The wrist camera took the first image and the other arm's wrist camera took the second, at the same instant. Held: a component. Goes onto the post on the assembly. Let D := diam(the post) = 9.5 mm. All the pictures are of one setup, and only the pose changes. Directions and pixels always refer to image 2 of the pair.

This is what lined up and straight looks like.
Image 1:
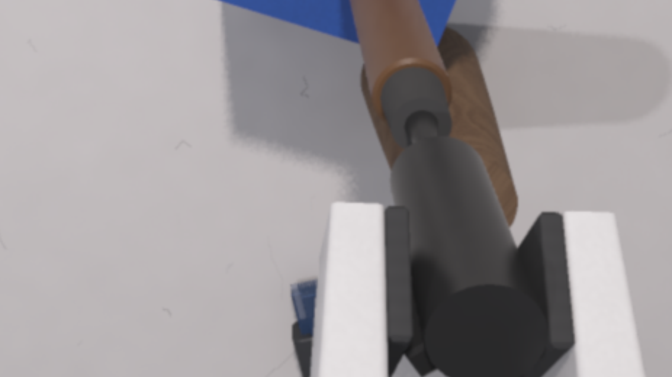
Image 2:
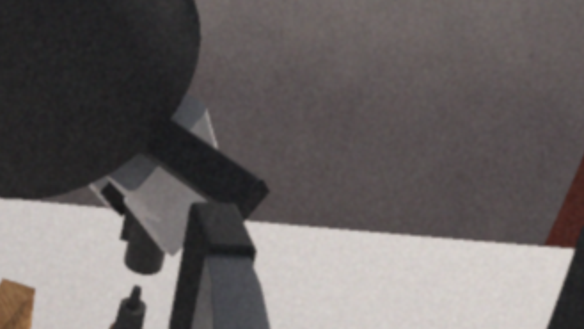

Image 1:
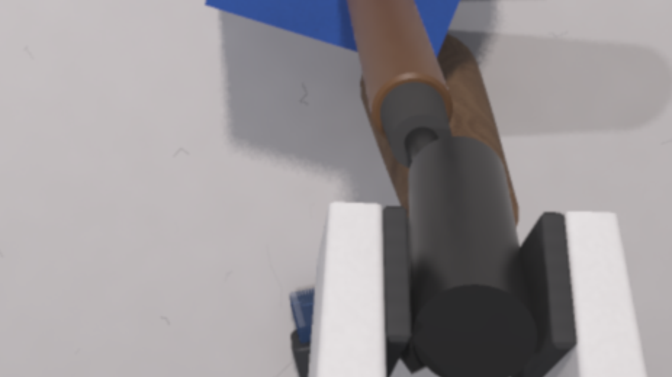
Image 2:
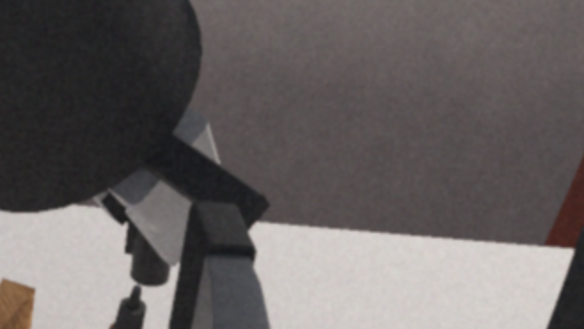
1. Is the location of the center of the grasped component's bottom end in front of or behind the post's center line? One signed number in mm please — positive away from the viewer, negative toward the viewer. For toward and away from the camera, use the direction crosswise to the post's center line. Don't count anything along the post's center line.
-1
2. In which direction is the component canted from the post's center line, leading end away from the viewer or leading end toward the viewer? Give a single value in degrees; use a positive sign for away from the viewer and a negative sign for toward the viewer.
-3
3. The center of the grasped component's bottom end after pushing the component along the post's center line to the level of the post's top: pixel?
(146, 291)

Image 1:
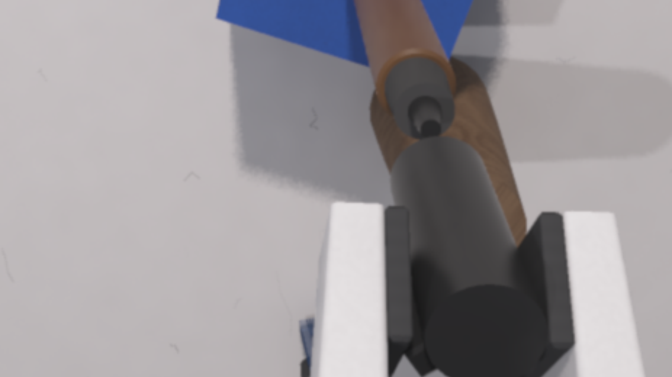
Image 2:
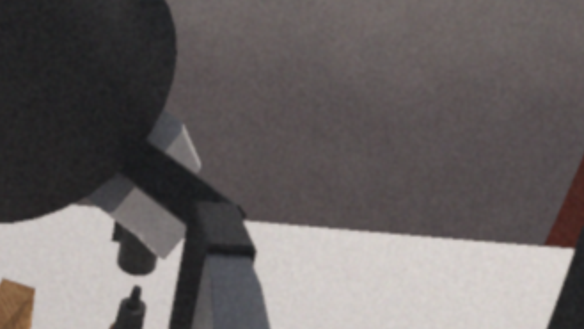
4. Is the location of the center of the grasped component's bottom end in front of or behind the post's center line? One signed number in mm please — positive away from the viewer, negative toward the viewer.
-2
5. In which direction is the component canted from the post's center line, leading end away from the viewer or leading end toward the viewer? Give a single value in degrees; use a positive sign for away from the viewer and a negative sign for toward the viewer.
3
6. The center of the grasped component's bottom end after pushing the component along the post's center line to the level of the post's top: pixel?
(130, 290)

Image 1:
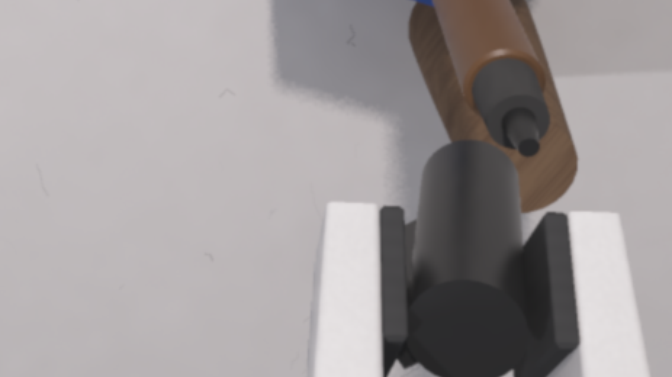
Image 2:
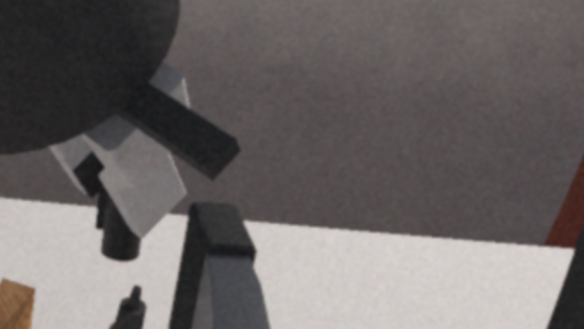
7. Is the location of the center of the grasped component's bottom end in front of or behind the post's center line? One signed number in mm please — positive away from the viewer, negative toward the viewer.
5
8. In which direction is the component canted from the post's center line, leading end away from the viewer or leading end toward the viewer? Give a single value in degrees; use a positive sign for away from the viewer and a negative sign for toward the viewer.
-10
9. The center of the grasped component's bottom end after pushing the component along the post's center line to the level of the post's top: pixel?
(115, 273)

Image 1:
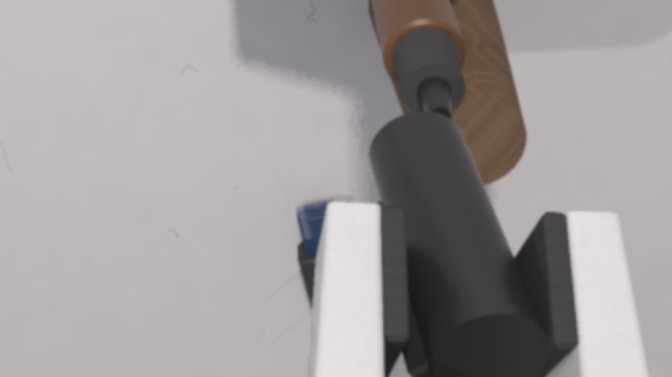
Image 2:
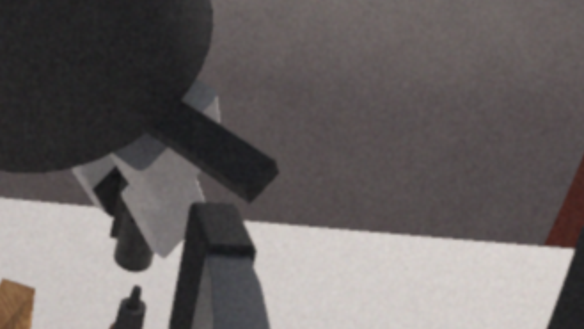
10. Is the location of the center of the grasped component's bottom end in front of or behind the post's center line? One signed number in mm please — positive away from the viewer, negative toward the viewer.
3
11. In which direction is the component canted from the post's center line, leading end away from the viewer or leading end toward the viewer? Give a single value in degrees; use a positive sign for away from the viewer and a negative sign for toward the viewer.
9
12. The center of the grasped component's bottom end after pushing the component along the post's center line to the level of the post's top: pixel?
(127, 280)

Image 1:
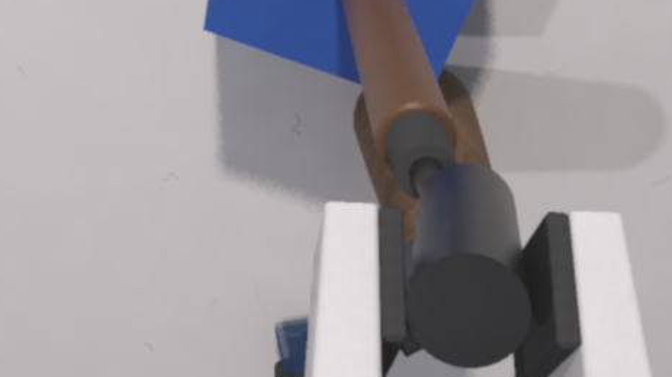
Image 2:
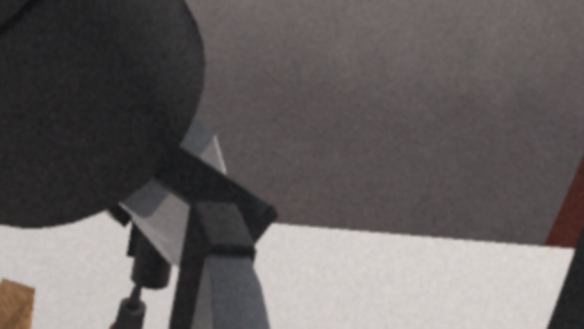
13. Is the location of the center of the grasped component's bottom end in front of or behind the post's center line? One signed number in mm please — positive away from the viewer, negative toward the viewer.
-2
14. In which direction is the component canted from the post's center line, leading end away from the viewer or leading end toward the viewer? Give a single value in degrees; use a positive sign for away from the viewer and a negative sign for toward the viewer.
-13
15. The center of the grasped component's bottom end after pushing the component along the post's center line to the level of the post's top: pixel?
(146, 293)
